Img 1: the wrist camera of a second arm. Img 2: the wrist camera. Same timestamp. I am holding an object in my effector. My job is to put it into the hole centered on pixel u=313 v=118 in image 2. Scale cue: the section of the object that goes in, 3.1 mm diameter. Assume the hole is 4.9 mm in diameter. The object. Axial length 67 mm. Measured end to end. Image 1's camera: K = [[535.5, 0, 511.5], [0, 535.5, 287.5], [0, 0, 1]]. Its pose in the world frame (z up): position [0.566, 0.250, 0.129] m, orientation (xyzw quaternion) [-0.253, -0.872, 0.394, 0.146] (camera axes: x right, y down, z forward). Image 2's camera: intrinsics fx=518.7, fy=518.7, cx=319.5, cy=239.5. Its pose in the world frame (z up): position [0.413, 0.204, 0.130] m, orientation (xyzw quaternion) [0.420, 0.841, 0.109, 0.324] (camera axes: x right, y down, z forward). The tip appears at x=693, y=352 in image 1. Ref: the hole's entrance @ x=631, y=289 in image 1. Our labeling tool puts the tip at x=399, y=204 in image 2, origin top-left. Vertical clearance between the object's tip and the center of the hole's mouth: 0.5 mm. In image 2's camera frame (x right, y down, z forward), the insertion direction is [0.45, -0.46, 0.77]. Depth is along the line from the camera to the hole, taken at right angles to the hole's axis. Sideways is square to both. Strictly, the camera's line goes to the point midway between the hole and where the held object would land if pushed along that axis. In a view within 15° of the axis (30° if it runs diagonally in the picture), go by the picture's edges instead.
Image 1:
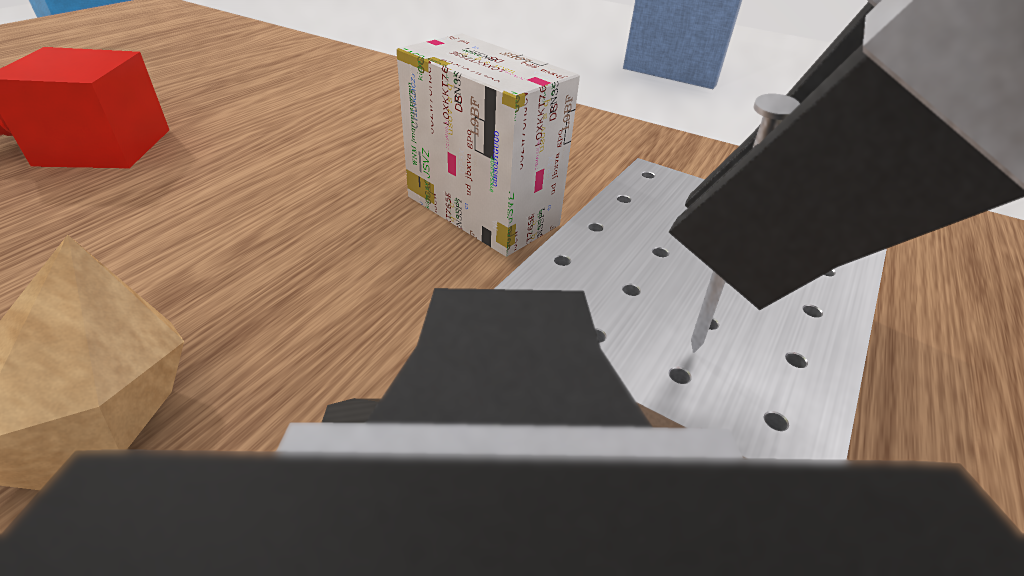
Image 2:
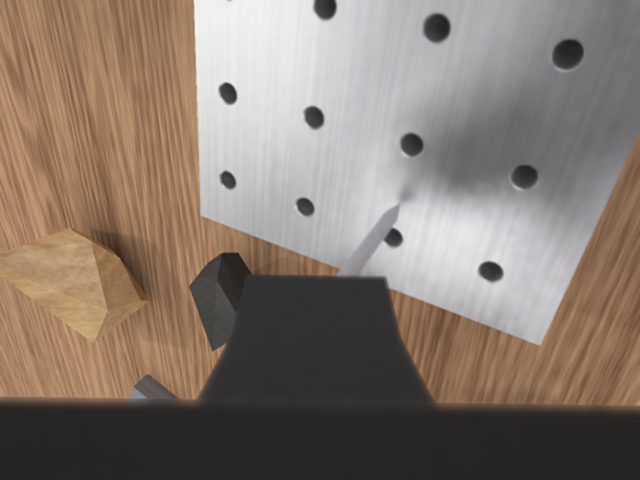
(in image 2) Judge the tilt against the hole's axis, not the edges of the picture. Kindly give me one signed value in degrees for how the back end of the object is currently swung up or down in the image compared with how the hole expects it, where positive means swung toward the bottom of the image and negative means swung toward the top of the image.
+4°
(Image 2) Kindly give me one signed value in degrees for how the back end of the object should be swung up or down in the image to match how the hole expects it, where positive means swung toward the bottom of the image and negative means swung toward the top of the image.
-4°
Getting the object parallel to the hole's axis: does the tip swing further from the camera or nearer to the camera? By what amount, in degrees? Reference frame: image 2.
7 degrees further
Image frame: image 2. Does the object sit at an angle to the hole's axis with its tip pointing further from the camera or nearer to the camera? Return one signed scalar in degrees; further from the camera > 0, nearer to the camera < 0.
-7
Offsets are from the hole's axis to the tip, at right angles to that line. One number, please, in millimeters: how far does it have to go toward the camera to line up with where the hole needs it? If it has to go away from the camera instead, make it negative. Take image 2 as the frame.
-2.9 mm
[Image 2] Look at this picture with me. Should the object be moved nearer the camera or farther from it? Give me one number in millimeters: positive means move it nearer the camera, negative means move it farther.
-2.9 mm
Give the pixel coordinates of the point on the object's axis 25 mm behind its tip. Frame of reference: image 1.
x=717, y=282
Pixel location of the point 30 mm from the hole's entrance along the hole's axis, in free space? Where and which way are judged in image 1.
x=655, y=198
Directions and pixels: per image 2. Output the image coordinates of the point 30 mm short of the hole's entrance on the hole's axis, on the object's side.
x=234, y=165
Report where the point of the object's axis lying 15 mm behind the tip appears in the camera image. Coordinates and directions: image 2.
x=370, y=243
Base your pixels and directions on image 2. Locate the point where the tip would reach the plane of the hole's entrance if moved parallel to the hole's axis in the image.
x=400, y=204
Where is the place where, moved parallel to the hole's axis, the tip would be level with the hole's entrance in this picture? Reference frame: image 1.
x=693, y=353
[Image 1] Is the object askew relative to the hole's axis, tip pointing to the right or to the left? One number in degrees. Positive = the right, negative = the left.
3
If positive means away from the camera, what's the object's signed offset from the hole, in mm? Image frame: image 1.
-17.4 mm
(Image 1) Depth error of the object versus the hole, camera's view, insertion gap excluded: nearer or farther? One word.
nearer
